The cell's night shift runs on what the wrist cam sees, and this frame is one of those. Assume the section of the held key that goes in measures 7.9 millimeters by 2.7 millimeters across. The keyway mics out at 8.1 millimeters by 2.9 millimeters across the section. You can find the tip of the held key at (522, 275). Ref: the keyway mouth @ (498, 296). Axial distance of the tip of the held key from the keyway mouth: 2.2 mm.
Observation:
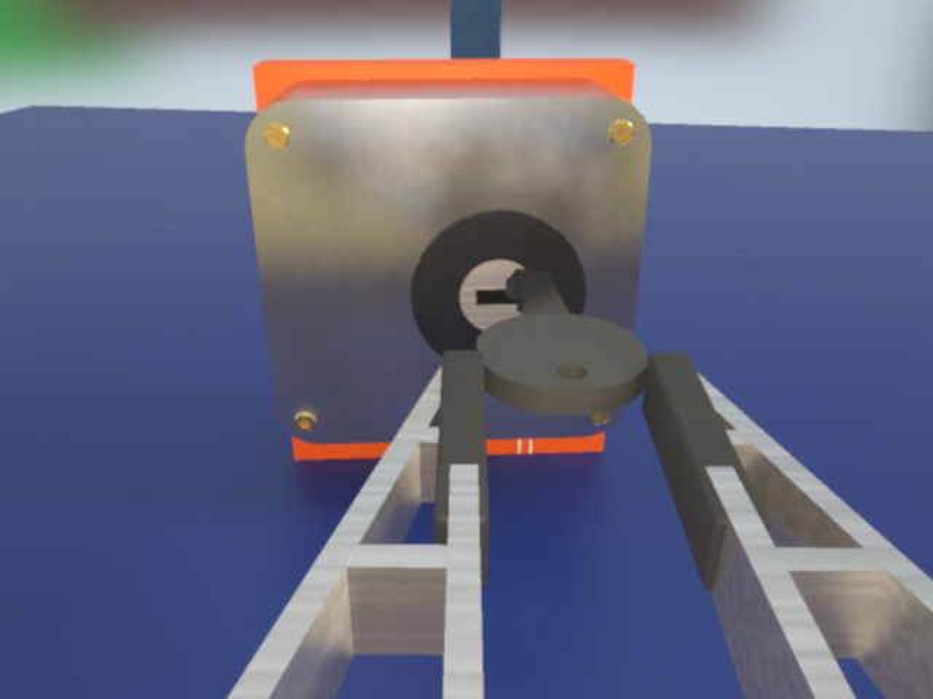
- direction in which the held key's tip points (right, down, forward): [-0.11, -0.45, 0.89]
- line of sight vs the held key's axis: 24 degrees
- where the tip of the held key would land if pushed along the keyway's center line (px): (520, 271)
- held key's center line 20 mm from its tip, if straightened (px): (536, 321)
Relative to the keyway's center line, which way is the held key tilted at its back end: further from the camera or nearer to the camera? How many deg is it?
2 degrees further
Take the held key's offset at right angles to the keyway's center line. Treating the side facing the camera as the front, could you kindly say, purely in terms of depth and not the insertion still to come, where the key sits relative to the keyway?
In front of it
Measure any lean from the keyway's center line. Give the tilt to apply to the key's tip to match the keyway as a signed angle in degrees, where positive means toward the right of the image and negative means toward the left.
+3°
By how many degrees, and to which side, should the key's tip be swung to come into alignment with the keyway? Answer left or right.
3 degrees, right
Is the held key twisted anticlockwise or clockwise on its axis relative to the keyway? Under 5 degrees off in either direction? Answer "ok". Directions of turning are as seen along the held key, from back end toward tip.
ok
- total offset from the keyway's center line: 6 mm
